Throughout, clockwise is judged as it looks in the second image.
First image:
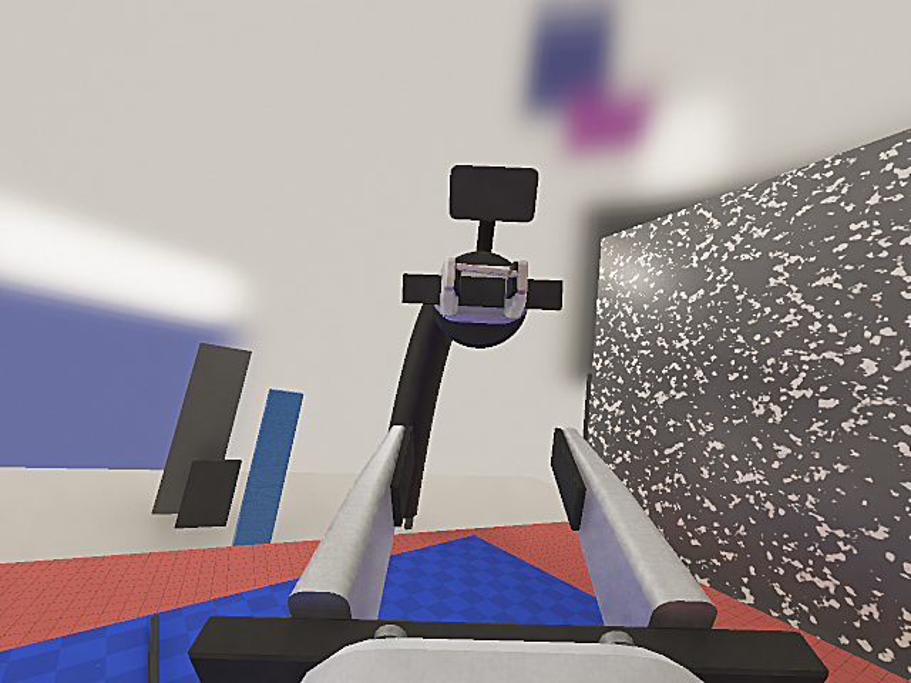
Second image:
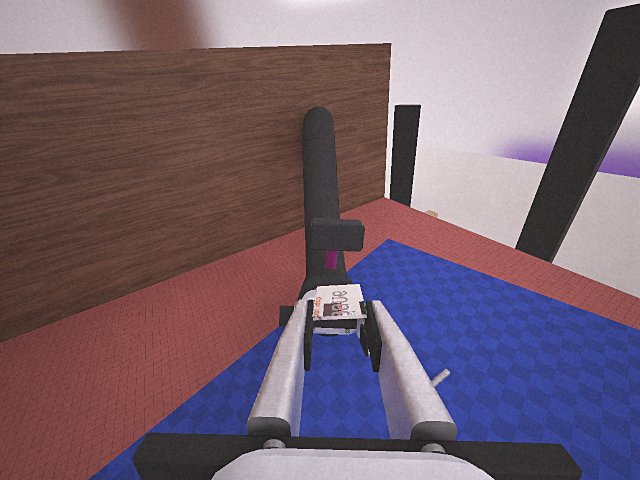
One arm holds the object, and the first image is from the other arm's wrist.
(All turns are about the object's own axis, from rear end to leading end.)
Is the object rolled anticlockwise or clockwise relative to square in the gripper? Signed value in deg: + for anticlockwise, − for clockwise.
4.7
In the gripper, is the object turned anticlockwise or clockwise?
Anticlockwise
